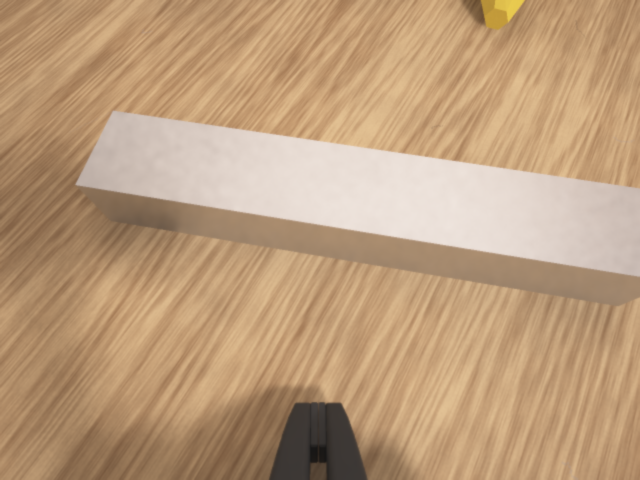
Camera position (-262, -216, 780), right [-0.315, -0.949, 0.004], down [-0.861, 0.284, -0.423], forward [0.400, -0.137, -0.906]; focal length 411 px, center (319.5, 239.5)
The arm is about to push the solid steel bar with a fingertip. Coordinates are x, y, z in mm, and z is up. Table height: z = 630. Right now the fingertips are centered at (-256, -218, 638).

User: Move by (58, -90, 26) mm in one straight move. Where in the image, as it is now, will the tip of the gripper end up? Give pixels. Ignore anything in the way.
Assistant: (512, 146)

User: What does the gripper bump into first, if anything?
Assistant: The solid steel bar

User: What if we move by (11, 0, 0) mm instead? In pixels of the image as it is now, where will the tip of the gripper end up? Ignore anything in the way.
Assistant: (307, 375)

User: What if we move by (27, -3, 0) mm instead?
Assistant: (301, 326)
